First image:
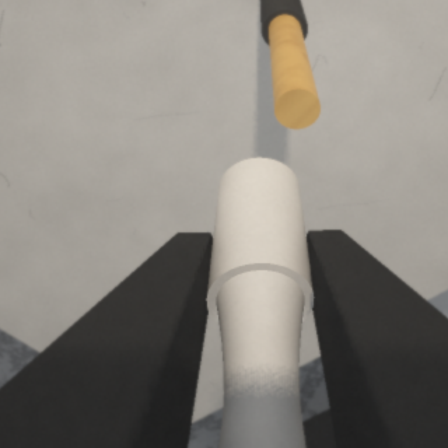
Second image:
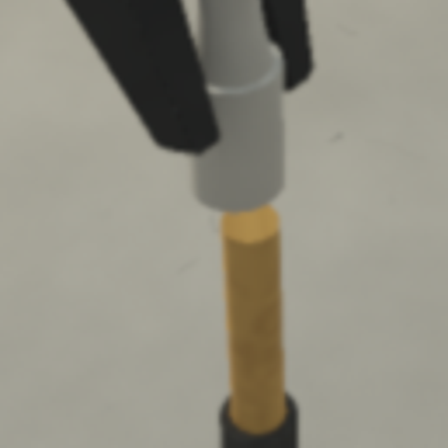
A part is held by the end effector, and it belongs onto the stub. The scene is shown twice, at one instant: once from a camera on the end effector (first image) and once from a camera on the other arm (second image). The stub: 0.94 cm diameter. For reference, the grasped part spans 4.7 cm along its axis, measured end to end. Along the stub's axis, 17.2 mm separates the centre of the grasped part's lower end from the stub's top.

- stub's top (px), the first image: (297, 109)
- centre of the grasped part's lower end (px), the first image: (259, 189)
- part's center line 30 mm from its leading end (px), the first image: (261, 363)
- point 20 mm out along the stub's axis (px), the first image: (307, 172)
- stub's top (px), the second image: (250, 221)
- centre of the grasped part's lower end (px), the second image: (237, 181)
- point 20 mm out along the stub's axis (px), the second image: (246, 123)
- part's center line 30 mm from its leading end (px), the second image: (229, 15)
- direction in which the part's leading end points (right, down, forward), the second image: [-0.03, 0.82, 0.57]
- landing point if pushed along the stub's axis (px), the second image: (241, 266)
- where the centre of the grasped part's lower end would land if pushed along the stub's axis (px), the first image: (258, 134)
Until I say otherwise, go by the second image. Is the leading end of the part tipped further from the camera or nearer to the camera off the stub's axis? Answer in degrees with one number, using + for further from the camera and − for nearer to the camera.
0
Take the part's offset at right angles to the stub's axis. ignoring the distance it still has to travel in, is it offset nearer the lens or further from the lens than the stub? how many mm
nearer the lens, 10 mm
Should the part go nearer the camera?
No
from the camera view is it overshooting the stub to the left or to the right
to the left
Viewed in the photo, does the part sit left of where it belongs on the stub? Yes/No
Yes
